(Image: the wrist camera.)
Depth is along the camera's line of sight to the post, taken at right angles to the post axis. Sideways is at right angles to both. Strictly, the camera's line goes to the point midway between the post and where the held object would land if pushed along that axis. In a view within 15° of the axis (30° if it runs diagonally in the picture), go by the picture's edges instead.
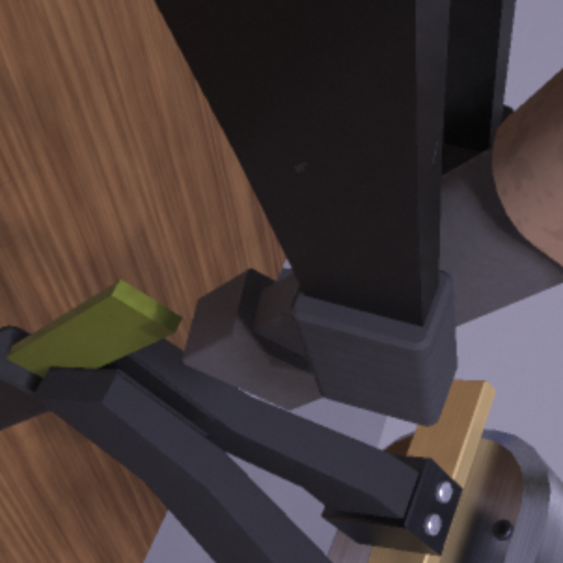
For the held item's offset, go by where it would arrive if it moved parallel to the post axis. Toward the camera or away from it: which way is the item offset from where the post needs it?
Away
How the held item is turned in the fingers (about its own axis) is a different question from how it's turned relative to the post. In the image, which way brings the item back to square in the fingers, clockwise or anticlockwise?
clockwise
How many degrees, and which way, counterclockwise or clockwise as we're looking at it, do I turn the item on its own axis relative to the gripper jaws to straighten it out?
8 degrees clockwise
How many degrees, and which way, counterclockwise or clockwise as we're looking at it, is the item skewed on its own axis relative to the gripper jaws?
8 degrees counterclockwise
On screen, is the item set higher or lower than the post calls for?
lower
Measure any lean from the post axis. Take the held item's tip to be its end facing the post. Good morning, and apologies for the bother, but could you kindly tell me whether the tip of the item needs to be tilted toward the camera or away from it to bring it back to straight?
Away
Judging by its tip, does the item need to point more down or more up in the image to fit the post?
up
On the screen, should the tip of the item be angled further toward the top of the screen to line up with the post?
Yes
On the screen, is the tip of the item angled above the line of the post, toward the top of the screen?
No
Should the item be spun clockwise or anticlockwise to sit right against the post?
clockwise
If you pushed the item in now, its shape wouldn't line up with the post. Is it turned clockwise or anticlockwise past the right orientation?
It's turned anticlockwise past it.
